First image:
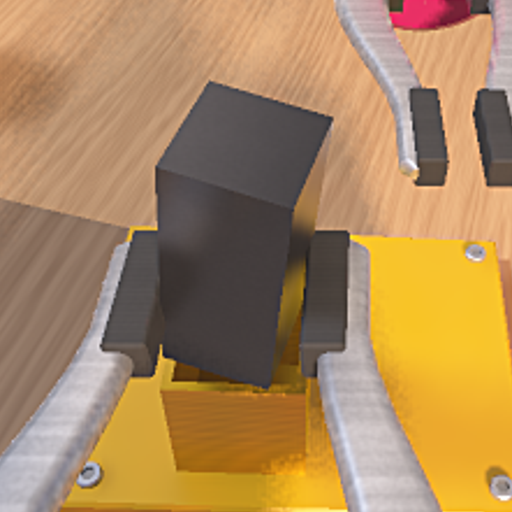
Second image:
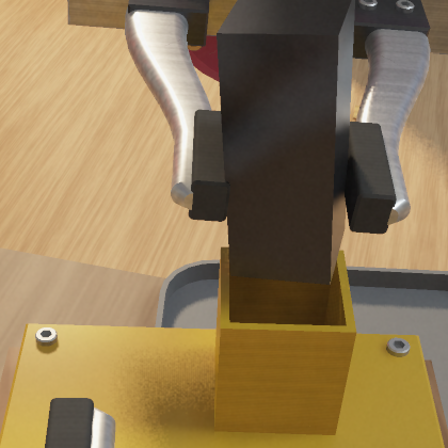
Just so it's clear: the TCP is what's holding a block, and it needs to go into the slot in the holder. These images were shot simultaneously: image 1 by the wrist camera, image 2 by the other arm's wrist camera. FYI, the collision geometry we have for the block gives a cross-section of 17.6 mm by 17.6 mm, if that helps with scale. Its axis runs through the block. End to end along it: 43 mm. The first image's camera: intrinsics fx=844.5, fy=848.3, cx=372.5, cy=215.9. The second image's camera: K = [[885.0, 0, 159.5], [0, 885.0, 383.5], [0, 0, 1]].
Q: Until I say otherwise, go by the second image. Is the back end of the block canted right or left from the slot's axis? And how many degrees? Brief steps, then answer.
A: Tip at x=288, y=252
30 mm back along its center line: x=288, y=94
If it were straight, that would be at x=307, y=98
The difference has a component of 20.0 px left
At about 6.36 px/mm, that's 20.0 / 6.36 = 3.1 mm
Its back end leans asin(3.1 / 30) = 6° that way, so its tip points right
Answer: left, 6°

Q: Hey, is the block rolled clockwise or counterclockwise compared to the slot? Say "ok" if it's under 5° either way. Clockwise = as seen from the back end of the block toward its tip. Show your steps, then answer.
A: Across its tip, its midline runs from x=241, y=248 to x=337, y=256
Matched to the slot, that would run from x=240, y=254 to x=338, y=249
So it's rolled about 14° clockwise
Answer: clockwise

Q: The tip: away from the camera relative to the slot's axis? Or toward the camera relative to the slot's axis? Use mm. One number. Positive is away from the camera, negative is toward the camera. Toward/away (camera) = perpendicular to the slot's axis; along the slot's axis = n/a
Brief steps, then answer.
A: The second image: tip at x=288, y=252, slot at x=285, y=287
The first image: tip at x=235, y=329, slot at x=241, y=333
Let g be the gap along the axis, d the offset away from the second image's camera, and s the offset to the right in the second image
s ≈ -0.1 mm
In the second image it looks 6.4 mm out along the axis: 0.78 g + 0.63 d = 6.4
In the first image it looks 0.6 mm out along the axis: 0.6 g - 0.76 d + 0.24 s = 0.6
Solving: g = 5.4 mm, d = 3.5 mm
Answer: 3.5

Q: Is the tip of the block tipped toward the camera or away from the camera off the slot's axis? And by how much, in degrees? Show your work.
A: If it were straight, the block would be seen about 53° from end-on
It's seen about 56° from end-on
Its back end leans 56 - 53 = 3° away from the camera, so its tip points toward the camera
Answer: toward, 3°

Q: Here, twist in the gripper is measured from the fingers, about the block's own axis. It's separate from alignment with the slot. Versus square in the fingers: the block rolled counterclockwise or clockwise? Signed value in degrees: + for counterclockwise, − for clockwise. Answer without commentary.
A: -14
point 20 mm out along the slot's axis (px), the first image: x=235, y=254
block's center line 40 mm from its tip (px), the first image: x=247, y=157
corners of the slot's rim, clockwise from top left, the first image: x=190, y=284, x=304, y=289, x=296, y=385, x=171, y=381
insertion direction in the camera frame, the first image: [-0.06, 0.70, 0.71]
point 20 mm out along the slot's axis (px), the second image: x=296, y=194
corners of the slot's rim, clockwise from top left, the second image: x=228, y=252, x=336, y=254, x=346, y=326, x=229, y=322
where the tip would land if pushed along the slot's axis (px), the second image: x=286, y=275
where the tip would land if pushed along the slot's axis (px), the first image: x=236, y=349

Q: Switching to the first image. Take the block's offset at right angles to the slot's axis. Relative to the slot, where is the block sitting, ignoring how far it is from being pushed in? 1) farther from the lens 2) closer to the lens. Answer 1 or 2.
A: 2
